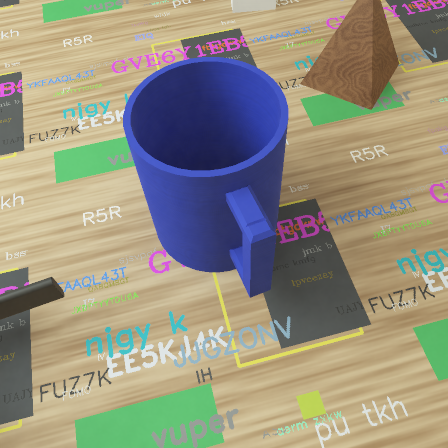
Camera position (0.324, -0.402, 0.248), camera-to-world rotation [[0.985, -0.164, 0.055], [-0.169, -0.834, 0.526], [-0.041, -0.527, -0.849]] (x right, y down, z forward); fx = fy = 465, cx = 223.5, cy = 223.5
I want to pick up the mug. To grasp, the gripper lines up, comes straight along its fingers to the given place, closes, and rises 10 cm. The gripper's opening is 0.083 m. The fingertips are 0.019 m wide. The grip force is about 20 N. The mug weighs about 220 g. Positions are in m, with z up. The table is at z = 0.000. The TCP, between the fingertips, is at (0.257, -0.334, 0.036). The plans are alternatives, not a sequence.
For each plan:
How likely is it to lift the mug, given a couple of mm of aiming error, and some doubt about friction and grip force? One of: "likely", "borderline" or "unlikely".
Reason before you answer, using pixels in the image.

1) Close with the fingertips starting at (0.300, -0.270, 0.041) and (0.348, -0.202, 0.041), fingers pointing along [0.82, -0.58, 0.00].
Open fingertips: (153, 229) and (221, 122)
Their height above the table: 0.041 m
Way in: clear.
The fingers overlap it by 0.025 m from their tips.
Width at the pads: 0.070 m
Once gripped, the pads press on it about 20° from head-on.
Weight: about 220 g
Center of mass: (216, 187)
The pads can hold that.
Answer: likely

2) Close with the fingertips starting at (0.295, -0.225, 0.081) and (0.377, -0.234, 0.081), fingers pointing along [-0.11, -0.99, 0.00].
Open fingertips: (121, 116) and (286, 104)
Their height above the table: 0.081 m
Way in: clear.
The fingers overlap it by 0.027 m from their tips.
Width at the pads: 0.071 m
Once gripped, the pads press on it about 20° from head-on.
Weight: about 220 g
Center of mass: (216, 187)
The pads can hold that.
Answer: likely
